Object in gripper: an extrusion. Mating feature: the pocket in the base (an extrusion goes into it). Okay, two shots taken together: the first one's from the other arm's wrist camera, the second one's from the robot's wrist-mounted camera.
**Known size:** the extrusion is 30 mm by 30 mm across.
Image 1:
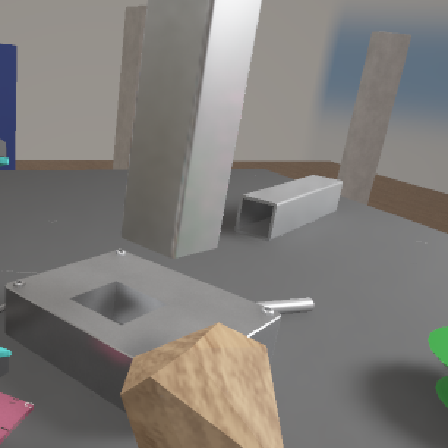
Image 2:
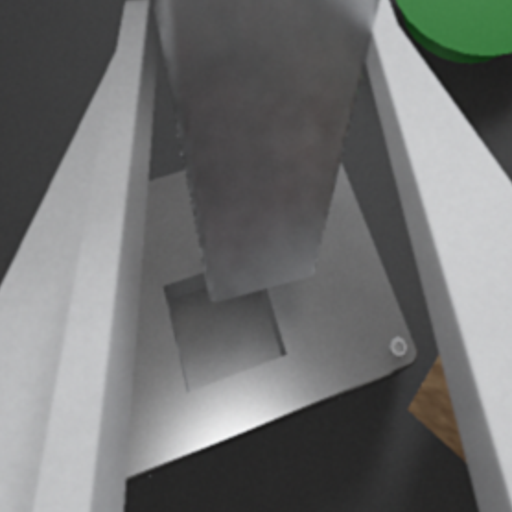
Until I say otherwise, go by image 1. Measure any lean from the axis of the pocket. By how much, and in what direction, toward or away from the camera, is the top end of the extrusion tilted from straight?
2° away from the camera

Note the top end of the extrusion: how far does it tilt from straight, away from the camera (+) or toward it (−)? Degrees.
2°
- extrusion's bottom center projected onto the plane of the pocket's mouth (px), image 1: (160,303)
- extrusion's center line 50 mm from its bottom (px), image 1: (186,119)

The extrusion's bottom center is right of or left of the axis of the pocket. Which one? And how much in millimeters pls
right, 18.4 mm

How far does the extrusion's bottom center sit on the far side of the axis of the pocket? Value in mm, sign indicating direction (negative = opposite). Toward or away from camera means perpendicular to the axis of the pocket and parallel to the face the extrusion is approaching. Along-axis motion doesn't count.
3.1

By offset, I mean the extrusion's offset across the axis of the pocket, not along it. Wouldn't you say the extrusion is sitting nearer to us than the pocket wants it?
No
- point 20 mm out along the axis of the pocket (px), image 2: (222,305)
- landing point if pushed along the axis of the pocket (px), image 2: (250,261)
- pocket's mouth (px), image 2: (223,319)
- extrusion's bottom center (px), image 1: (168,241)
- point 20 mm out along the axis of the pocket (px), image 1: (122,258)

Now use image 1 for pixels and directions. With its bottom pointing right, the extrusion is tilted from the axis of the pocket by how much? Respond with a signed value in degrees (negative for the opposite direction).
-1
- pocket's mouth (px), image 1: (118,301)

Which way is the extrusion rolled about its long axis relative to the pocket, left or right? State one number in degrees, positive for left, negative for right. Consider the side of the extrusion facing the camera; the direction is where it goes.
4
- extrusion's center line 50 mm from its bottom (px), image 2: (251,163)
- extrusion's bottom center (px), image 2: (251,235)
